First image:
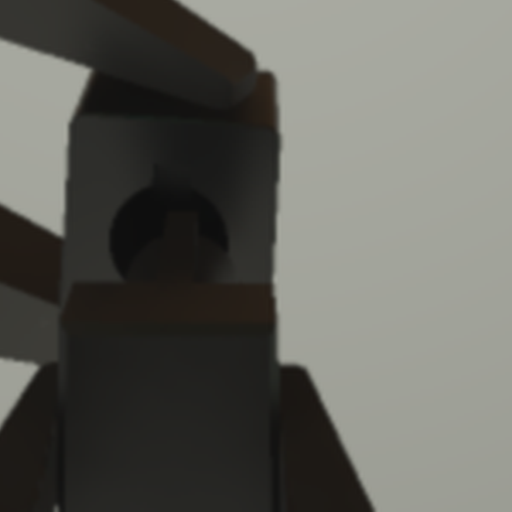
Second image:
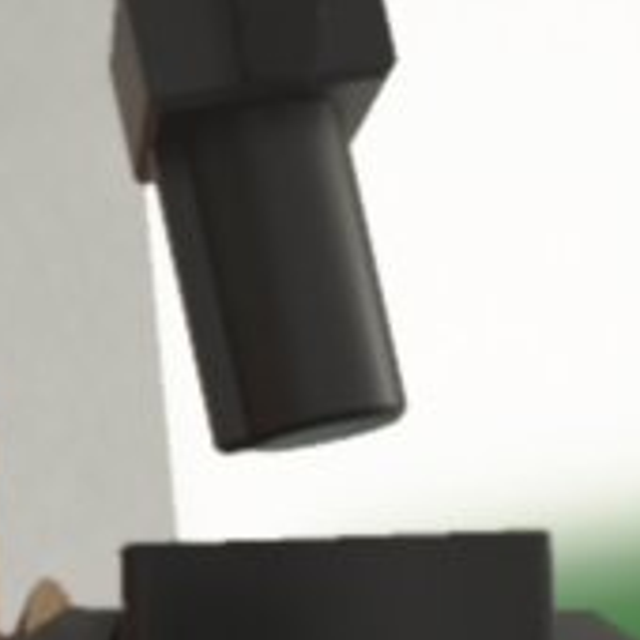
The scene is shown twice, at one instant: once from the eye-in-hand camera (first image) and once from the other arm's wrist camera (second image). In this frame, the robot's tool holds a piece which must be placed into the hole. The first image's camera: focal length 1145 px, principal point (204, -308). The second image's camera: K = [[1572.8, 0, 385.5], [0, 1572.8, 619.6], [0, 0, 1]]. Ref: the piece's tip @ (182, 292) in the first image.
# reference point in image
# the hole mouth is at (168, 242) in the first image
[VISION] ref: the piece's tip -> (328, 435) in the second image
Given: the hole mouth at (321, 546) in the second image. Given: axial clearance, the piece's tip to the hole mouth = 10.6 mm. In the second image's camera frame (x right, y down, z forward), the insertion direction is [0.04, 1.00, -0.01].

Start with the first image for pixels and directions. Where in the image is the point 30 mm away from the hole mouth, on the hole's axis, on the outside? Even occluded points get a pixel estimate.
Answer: (150, 366)
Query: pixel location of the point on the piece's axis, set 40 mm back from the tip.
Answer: (168, 434)
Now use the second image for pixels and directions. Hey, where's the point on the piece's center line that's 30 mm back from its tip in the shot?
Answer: (259, 125)
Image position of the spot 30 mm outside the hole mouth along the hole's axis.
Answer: (307, 223)
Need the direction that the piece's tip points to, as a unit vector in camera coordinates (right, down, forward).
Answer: [0.22, 0.98, 0.00]
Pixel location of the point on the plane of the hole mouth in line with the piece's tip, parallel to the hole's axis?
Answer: (333, 547)
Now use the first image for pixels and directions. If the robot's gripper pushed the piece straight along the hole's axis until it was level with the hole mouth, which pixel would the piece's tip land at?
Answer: (187, 253)
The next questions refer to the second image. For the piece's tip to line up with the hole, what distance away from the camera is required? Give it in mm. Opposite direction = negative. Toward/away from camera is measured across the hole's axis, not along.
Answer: -3.0
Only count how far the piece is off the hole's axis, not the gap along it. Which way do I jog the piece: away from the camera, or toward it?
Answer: toward
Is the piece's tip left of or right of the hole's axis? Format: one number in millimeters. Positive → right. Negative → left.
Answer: +1.0
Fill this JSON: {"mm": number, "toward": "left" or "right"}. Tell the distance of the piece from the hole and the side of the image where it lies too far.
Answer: {"mm": 1.0, "toward": "right"}
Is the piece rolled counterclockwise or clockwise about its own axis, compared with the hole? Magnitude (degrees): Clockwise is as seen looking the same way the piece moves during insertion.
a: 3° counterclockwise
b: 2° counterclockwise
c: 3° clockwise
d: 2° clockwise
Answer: a
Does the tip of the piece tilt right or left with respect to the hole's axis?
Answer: right
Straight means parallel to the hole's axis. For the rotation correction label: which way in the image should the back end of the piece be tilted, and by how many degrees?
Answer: Right, 10°
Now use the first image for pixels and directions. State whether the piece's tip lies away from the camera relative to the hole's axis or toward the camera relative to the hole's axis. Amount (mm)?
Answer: away, 1.2 mm
